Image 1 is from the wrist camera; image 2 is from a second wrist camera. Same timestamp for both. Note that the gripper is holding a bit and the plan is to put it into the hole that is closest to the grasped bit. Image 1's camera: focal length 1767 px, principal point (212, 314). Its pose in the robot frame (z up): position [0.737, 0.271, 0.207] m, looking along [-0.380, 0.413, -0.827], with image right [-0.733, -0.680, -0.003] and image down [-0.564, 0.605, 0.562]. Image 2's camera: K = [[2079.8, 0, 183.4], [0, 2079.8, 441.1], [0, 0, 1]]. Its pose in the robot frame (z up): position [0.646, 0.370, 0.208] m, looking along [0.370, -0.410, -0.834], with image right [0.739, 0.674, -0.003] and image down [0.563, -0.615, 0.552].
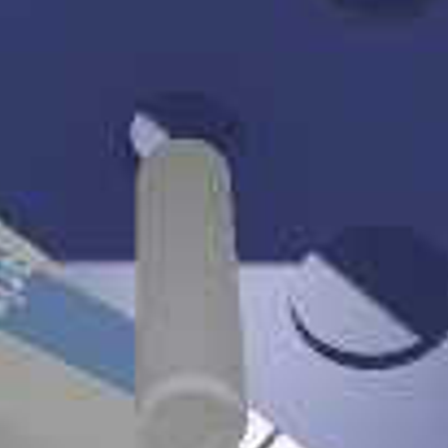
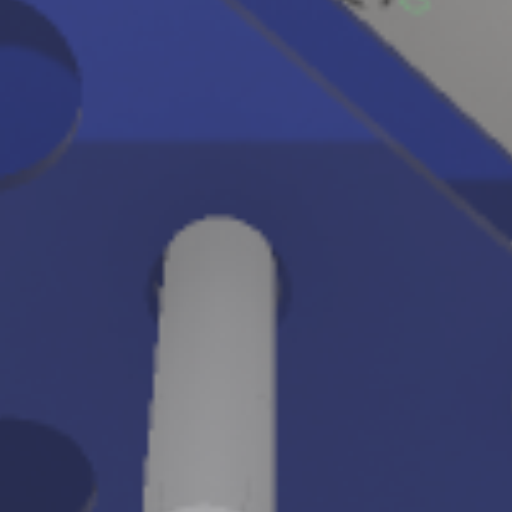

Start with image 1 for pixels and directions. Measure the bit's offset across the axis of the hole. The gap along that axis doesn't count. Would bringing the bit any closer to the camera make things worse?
No

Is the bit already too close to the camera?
No

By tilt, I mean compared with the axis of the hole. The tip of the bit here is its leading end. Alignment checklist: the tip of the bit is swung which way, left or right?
left

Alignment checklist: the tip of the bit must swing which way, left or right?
right

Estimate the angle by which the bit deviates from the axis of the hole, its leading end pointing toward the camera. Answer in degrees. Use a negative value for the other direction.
-1.1

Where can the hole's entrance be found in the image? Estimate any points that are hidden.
(183, 143)

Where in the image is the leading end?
(183, 174)

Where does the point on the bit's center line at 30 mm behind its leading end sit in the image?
(191, 398)

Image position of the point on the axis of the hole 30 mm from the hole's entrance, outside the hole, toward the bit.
(175, 369)

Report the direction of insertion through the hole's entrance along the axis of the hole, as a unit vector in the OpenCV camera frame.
[0.00, -0.56, 0.83]

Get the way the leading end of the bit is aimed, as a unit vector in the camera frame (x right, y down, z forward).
[-0.03, -0.55, 0.84]

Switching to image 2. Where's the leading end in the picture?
(219, 260)

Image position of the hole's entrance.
(219, 293)

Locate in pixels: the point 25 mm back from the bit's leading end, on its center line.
(209, 479)

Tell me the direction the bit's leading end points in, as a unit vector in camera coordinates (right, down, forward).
[0.04, -0.57, 0.82]

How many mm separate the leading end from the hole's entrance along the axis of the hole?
0.3 mm

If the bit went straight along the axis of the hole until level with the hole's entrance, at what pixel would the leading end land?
(219, 258)

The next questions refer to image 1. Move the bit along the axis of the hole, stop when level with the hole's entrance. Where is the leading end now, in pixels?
(183, 172)
